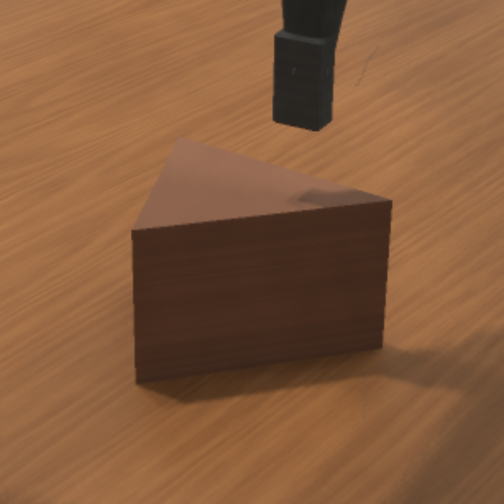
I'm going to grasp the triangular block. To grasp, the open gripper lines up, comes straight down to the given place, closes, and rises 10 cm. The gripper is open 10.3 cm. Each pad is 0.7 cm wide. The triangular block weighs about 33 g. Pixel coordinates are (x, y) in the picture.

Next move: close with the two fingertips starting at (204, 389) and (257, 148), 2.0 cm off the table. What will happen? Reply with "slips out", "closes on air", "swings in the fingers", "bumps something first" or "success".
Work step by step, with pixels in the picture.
Way in: clear.
The fingers overlap it by 1.4 cm from their tips.
Width at the pads: 3.3 cm
Once gripped, the pads press on it about 25° from head-on.
Weight: about 33 g
Center of mass: (233, 262), 0.1 cm horizontally from the middle of where it's gripped
The pads can hold that.
Answer: success
